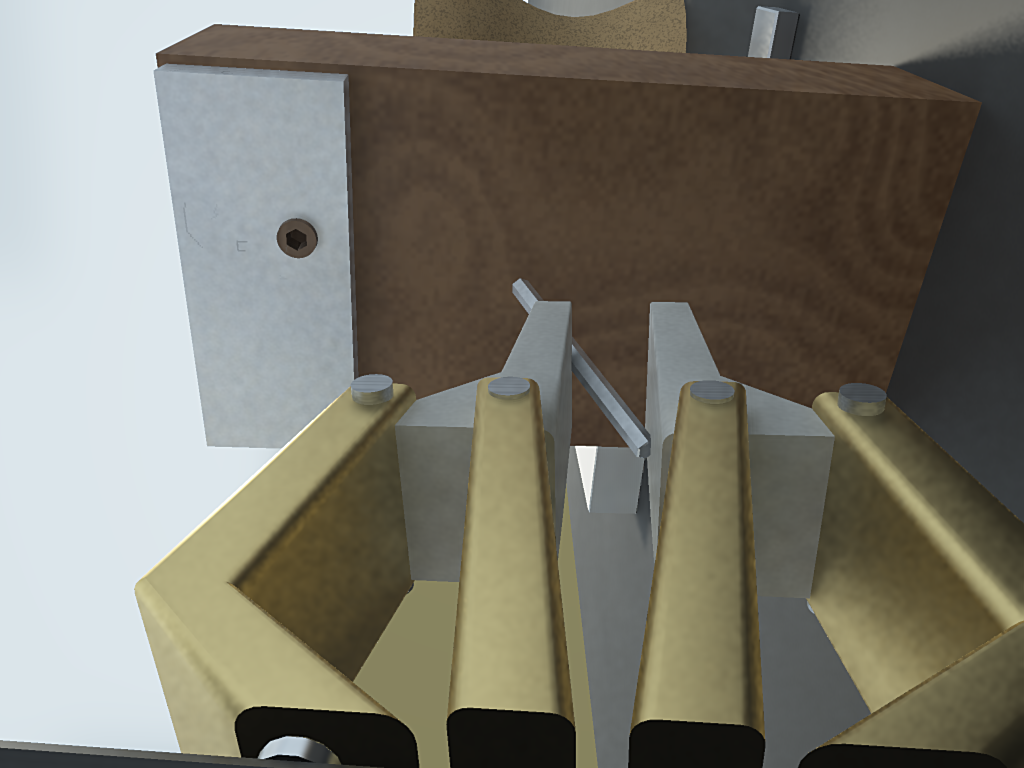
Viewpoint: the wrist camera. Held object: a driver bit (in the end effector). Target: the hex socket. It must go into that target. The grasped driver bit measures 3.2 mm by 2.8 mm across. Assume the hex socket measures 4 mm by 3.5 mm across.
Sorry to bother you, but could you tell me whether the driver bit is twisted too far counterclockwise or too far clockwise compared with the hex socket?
Counterclockwise
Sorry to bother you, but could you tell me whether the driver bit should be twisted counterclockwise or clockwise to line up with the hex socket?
Clockwise
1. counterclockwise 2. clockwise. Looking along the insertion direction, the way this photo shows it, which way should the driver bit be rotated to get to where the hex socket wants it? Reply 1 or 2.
2
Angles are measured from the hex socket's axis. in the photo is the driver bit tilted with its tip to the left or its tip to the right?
left
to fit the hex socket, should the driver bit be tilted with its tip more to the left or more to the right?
right
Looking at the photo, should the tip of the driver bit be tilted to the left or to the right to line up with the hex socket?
To the right.
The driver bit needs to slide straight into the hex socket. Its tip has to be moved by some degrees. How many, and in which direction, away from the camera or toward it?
4.8 degrees, away from the camera.
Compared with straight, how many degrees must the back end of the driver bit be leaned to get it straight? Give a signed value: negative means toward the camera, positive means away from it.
-4.8°
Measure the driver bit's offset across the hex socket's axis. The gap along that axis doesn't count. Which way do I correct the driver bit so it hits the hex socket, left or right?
left
